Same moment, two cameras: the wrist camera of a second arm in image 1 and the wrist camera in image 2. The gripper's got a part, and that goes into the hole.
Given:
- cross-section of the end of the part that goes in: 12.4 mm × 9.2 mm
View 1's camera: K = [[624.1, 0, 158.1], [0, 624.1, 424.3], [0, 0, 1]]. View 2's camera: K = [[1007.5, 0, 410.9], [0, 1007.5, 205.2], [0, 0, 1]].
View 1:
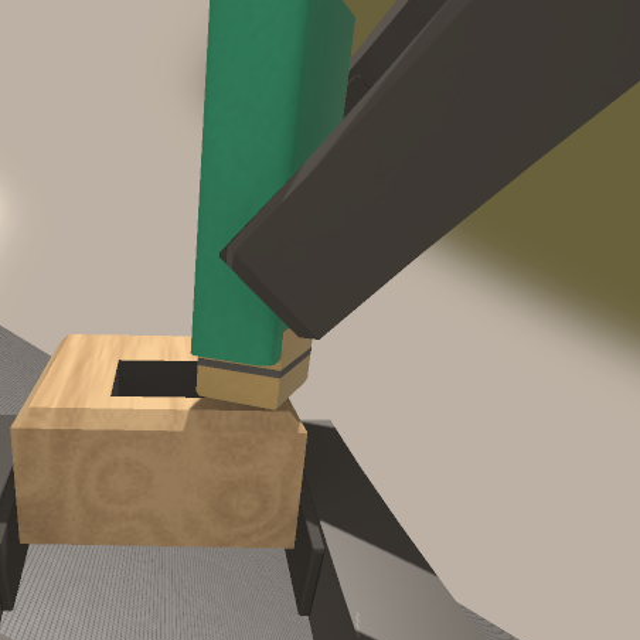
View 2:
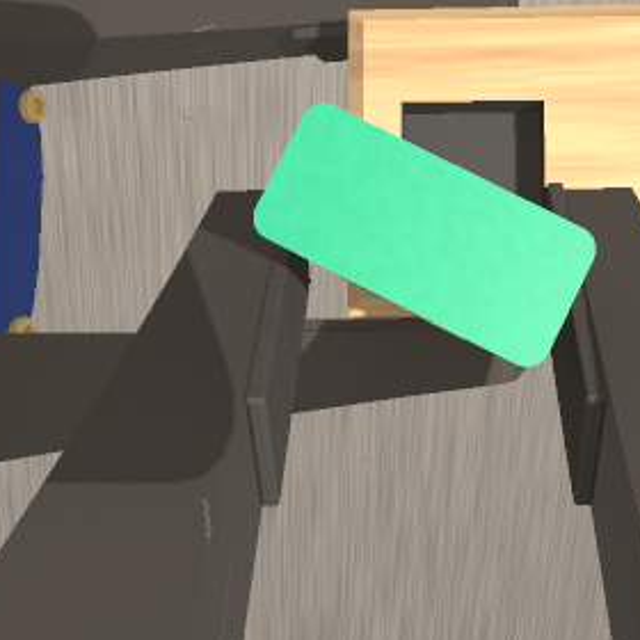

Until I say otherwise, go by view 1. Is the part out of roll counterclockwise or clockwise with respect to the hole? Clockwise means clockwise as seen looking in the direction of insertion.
clockwise

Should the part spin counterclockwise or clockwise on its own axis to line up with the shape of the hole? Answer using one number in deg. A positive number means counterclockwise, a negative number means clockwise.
+27

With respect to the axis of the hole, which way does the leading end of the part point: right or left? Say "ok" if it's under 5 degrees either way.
ok

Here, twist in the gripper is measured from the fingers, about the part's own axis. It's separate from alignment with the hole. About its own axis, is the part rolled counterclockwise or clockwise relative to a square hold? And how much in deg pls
clockwise, 27 degrees

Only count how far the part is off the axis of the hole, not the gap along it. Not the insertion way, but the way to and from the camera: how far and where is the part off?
4.0 mm too close to the camera

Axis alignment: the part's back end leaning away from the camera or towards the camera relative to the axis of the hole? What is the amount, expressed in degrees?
away, 2 degrees

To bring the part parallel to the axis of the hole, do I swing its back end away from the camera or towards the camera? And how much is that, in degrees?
towards, 2 degrees

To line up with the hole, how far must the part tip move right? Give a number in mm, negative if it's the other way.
-11.4

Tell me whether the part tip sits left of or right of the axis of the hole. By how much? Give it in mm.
right, 11.4 mm
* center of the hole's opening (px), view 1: (159, 377)
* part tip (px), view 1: (253, 388)
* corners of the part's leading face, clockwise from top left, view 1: (198, 395), (236, 371), (304, 382), (275, 410)
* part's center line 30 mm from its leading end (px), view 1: (280, 99)
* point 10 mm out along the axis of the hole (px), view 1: (160, 296)
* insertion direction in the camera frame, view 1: [-0.02, 0.92, 0.39]
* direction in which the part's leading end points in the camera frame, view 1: [-0.03, 0.93, 0.35]
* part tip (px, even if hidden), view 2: (424, 266)
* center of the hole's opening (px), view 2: (473, 155)
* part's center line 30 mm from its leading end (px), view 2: (424, 243)
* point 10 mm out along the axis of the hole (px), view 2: (474, 135)
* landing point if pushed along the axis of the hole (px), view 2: (424, 267)
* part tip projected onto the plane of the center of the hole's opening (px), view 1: (253, 392)
